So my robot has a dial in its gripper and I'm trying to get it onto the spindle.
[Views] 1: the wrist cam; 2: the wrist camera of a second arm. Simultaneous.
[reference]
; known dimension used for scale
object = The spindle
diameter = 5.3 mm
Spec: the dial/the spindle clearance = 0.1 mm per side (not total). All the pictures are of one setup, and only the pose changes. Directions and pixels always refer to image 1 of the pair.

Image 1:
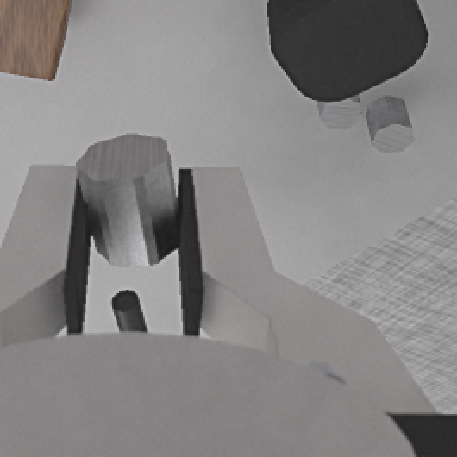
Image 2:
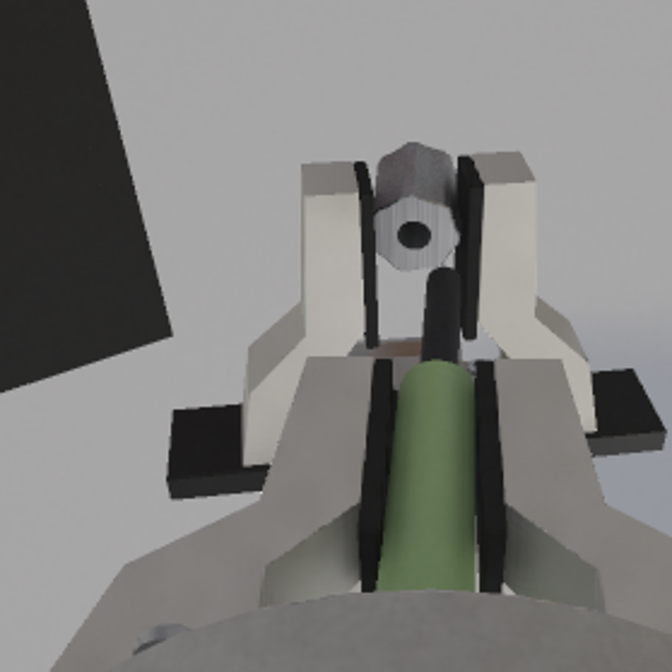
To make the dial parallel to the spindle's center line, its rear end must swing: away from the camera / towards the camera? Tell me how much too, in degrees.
Towards, 6°

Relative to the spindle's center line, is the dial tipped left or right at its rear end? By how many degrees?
Right, 3°
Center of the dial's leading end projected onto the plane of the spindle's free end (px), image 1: (153, 294)
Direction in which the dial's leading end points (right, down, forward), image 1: [0.16, 0.83, 0.54]

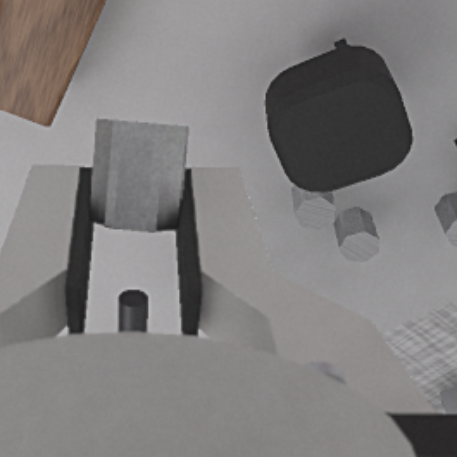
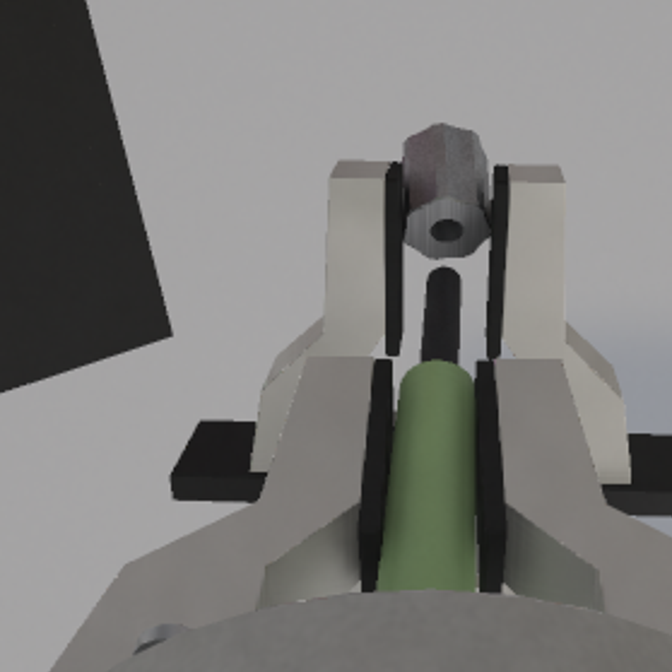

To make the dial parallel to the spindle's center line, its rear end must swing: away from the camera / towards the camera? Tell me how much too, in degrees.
Towards, 21°

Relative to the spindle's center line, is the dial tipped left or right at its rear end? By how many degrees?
Right, 4°
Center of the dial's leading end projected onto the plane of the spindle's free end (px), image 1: (133, 293)
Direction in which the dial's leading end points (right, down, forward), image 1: [-0.09, 0.99, 0.14]

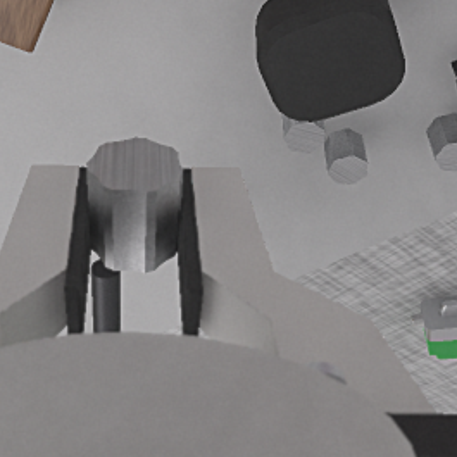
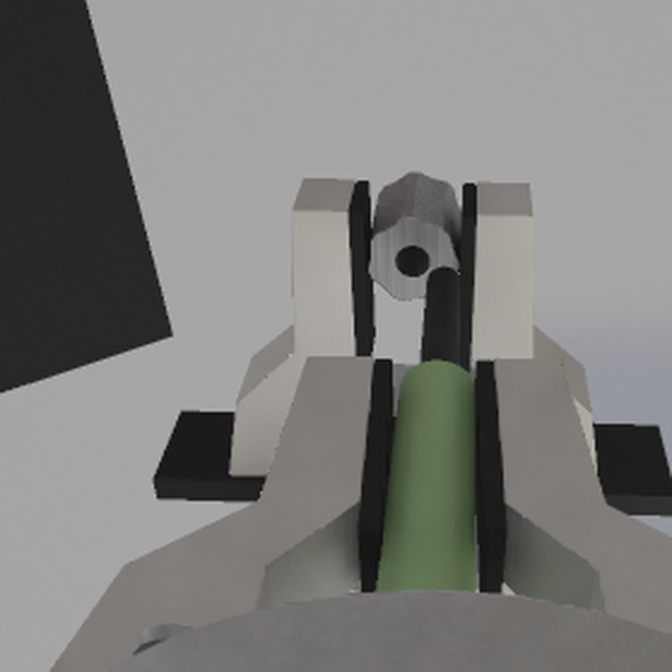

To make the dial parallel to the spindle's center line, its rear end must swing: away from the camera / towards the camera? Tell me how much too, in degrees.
0°

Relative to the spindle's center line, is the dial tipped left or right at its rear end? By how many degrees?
0°
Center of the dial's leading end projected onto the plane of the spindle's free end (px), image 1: (134, 267)
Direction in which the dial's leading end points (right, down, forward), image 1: [0.00, 0.78, 0.62]

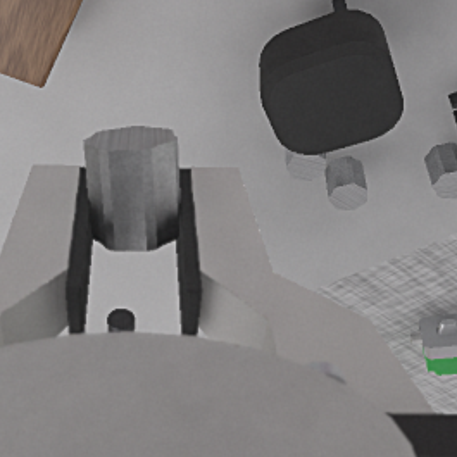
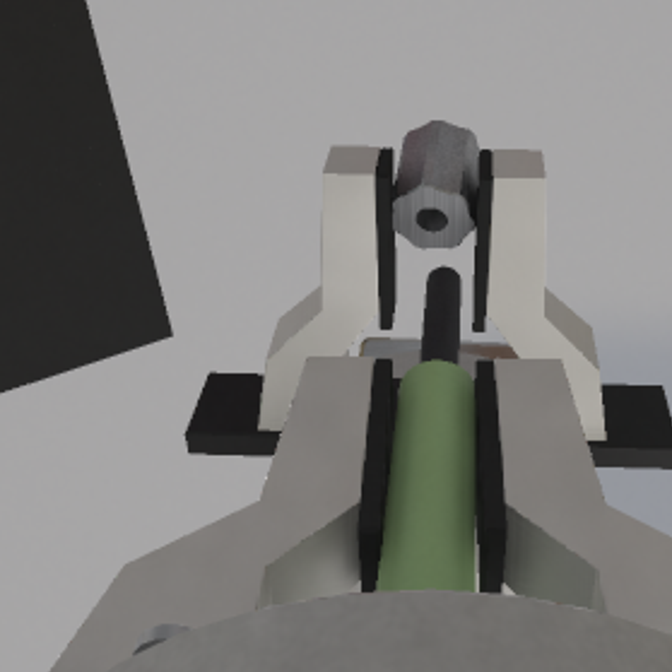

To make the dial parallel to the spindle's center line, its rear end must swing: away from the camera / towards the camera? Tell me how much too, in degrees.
Towards, 18°

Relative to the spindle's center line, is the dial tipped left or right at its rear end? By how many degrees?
Left, 4°
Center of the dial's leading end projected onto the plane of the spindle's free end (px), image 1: (135, 320)
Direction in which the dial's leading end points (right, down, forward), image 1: [0.06, 0.93, 0.36]

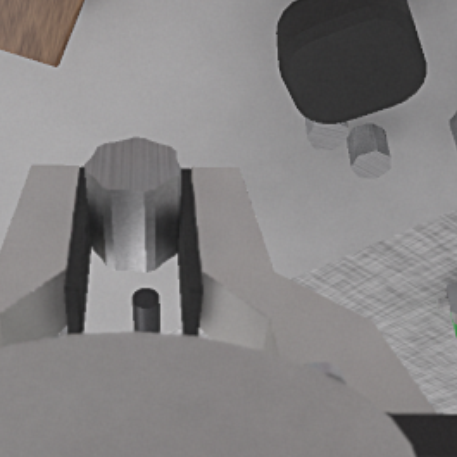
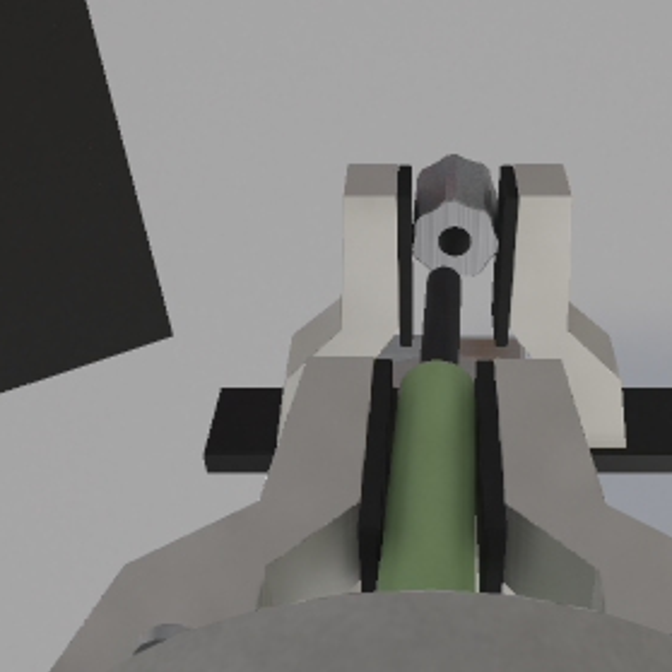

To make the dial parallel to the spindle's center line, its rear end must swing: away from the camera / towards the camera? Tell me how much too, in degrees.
Towards, 2°

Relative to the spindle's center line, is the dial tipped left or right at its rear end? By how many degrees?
Right, 1°
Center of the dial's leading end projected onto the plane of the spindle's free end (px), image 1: (138, 302)
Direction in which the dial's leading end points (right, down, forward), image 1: [0.03, 0.78, 0.62]

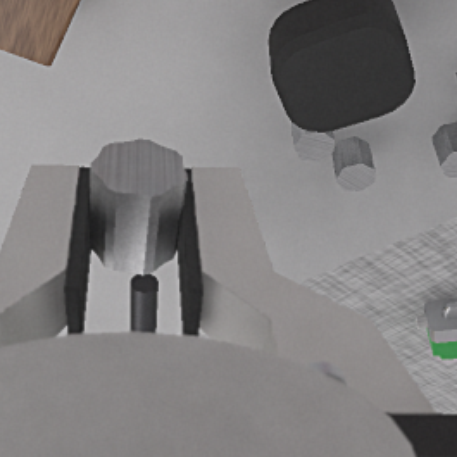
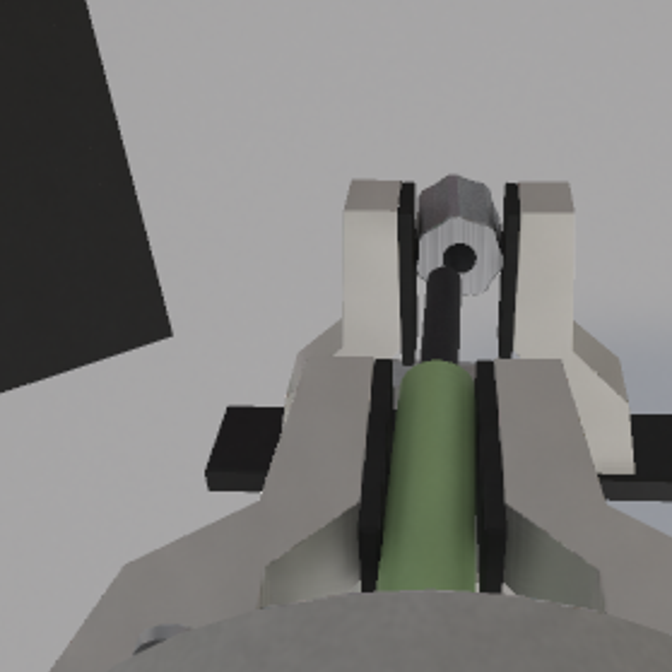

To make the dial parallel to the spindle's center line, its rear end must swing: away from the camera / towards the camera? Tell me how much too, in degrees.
Away, 2°

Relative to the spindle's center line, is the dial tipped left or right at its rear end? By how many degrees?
Right, 3°
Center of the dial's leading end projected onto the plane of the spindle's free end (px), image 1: (132, 291)
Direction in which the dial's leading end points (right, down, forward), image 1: [-0.06, 0.76, 0.64]
